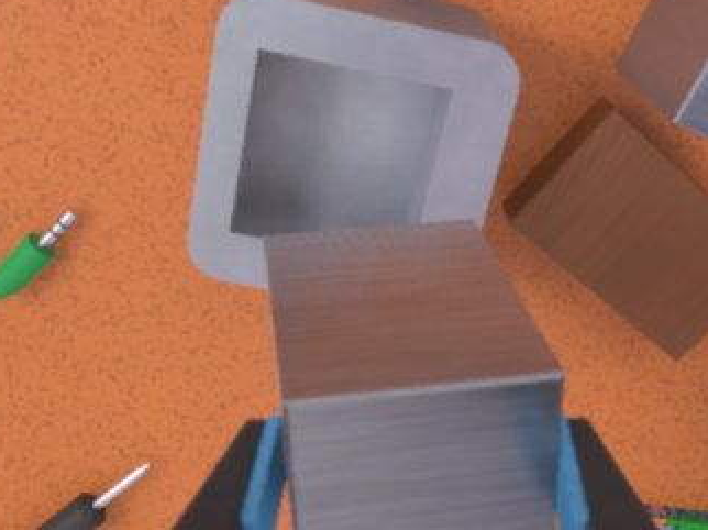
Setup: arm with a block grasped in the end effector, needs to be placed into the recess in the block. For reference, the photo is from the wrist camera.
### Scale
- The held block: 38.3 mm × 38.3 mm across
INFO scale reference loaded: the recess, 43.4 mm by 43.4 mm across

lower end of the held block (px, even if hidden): (372, 319)
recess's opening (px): (338, 162)
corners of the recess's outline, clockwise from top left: (258, 48), (452, 89), (409, 265), (229, 232)
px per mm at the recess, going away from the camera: 4.2
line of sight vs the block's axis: 29°
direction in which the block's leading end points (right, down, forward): [-0.18, -0.46, 0.87]
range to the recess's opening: 23.3 cm
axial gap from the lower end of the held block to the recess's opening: 51 mm
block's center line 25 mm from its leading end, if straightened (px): (376, 385)
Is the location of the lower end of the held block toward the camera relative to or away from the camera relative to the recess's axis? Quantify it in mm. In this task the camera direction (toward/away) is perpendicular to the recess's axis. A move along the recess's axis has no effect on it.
15 mm away
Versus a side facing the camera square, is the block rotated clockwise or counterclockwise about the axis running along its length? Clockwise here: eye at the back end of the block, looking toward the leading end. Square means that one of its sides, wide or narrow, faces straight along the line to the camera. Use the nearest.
clockwise
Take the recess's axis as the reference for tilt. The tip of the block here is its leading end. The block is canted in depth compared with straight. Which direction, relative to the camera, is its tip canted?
Toward the camera
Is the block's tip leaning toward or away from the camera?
It's leaning toward the camera.
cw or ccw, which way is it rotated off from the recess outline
ccw
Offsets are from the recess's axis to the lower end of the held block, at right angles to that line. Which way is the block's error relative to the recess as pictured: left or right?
Right
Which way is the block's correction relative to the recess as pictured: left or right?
Left
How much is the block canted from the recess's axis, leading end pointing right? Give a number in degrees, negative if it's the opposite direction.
-7
